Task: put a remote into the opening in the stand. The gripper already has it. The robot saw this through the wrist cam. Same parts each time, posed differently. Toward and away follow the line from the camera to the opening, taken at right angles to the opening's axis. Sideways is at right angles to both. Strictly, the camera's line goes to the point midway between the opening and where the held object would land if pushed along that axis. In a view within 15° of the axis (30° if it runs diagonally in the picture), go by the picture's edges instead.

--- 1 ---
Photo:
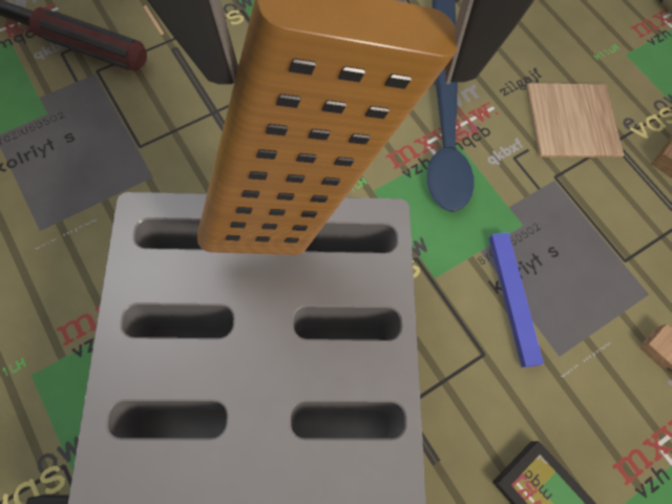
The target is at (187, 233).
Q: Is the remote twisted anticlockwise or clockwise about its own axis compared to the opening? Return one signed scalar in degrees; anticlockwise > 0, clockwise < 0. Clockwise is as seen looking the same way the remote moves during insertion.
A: 5

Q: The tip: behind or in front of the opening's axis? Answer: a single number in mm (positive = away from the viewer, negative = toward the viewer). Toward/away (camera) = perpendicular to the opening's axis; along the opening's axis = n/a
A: -20.5
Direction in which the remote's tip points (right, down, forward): [-0.32, 0.35, 0.88]
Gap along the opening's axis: 17.4 mm

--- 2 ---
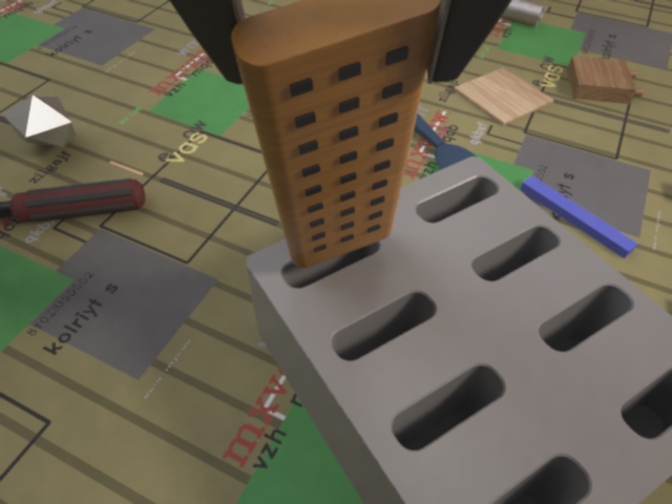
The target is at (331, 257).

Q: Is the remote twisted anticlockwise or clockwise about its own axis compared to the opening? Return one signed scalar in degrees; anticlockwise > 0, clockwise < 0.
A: -11

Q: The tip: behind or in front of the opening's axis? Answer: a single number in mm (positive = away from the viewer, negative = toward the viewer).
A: 2.4
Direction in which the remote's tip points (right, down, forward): [0.01, 0.35, 0.94]
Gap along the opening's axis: 9.3 mm

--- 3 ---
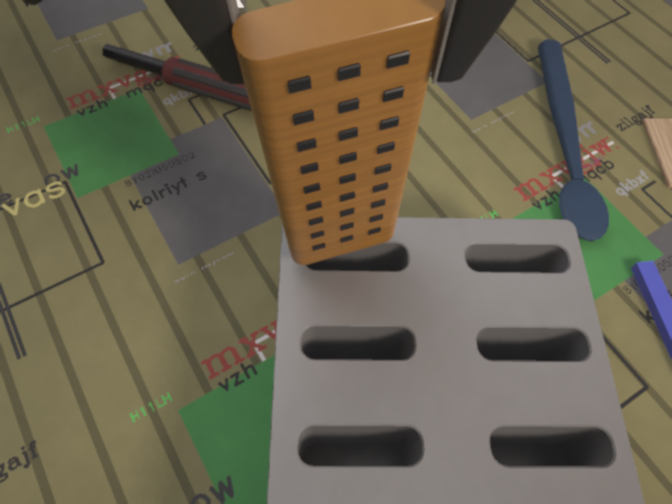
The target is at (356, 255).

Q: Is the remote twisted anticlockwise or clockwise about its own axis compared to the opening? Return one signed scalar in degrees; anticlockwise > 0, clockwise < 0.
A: 17

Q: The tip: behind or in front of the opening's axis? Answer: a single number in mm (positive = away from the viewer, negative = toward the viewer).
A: 1.6
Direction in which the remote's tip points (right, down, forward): [0.01, 0.35, 0.94]
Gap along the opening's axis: 10.0 mm

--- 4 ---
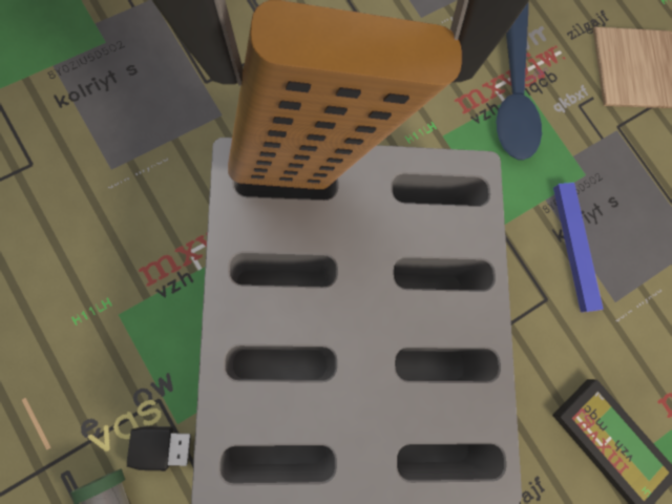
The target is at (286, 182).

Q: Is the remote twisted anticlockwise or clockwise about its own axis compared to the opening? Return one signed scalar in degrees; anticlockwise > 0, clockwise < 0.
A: 0

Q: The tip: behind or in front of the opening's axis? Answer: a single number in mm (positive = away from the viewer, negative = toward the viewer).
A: 1.8
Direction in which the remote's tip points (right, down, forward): [-0.23, 0.06, 0.97]
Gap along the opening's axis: 9.4 mm

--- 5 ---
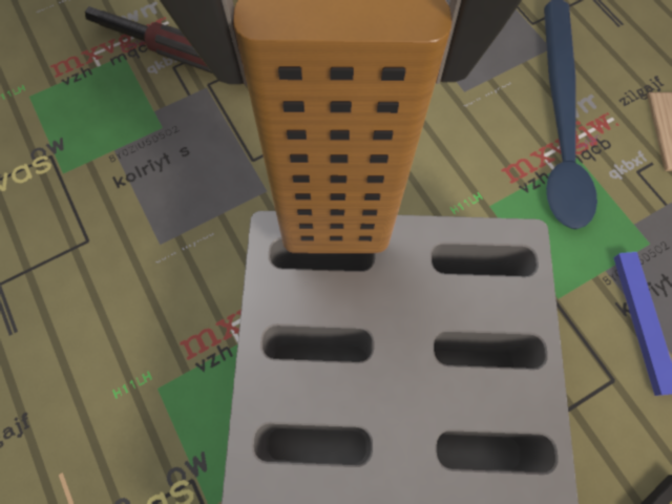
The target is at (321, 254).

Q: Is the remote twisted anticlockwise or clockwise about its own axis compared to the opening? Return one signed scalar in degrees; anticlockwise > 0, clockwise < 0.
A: 2

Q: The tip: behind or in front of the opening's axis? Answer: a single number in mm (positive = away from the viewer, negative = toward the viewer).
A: 2.5
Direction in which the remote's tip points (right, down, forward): [-0.01, 0.35, 0.94]
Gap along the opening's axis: 11.3 mm

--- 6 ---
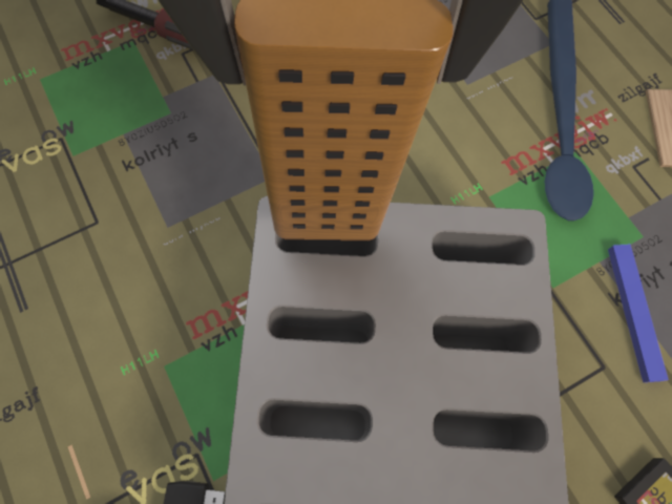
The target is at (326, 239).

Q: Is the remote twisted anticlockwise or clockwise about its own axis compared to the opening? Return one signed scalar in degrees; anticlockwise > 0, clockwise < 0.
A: 3

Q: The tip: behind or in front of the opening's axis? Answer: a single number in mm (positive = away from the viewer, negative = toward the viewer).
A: 0.0
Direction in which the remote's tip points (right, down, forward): [-0.05, 0.29, 0.96]
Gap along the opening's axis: 17.1 mm

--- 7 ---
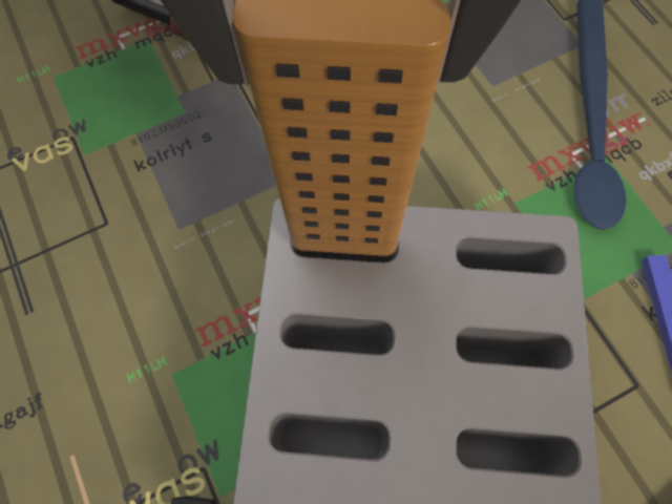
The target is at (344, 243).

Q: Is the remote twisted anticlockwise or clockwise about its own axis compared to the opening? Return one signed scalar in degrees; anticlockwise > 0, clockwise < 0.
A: 0

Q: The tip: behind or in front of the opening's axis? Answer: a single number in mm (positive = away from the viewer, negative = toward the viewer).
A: 0.2
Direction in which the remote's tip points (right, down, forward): [0.02, 0.35, 0.94]
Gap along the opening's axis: 5.5 mm

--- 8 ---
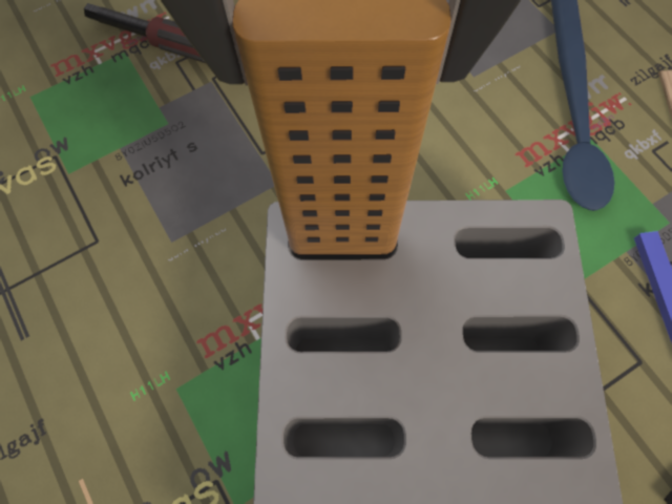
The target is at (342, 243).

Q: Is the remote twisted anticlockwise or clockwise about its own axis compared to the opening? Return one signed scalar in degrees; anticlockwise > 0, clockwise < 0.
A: 0

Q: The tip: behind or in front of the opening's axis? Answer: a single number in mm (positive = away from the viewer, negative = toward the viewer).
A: 0.0
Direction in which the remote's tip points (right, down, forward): [0.01, 0.35, 0.94]
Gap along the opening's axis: 4.3 mm
